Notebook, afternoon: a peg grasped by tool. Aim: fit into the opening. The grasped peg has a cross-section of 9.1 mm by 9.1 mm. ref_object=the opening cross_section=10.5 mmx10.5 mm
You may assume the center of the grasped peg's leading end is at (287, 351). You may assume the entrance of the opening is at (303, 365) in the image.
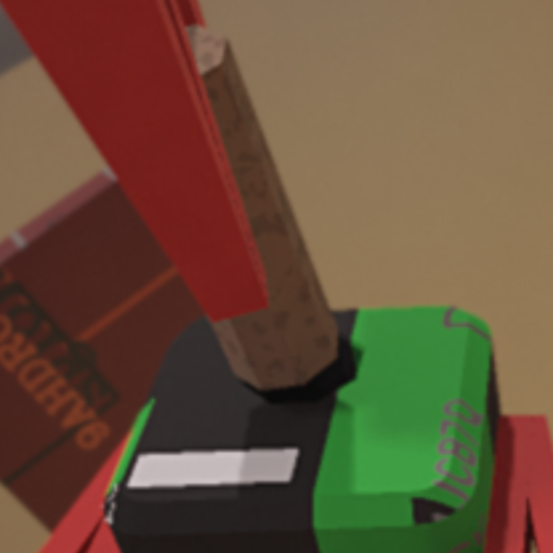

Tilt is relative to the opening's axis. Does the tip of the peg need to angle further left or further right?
Further left
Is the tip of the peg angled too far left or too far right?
Too far right
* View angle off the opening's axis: 54°
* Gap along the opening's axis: 4 mm
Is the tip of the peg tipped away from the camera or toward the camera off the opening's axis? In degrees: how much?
Away, 4°
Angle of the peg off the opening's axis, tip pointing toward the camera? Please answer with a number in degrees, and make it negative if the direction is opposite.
-4
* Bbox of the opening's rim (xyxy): [244, 331, 361, 401]
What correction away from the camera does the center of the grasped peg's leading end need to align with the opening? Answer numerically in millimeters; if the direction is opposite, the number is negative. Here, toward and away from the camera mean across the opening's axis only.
3
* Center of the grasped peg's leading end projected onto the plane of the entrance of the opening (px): (297, 389)
